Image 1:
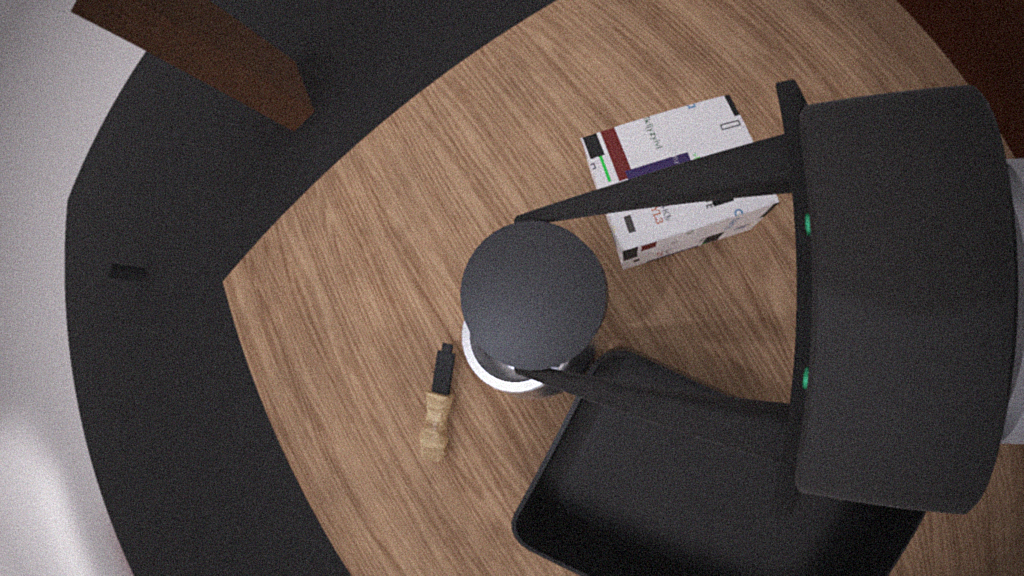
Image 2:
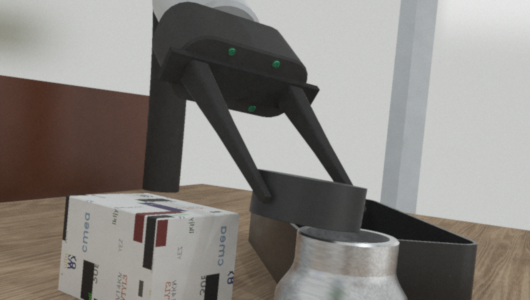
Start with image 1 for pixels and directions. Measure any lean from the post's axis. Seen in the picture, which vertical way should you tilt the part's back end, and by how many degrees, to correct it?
Up, 5.7°
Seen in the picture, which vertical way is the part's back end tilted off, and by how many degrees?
Down, 5.7°
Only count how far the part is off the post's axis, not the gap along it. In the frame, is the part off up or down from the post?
up
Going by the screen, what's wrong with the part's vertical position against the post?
It's high
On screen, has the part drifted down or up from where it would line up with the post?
Up
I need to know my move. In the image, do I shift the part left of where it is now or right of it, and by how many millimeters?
Left of it, 14.7 mm
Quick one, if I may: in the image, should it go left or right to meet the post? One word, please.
left
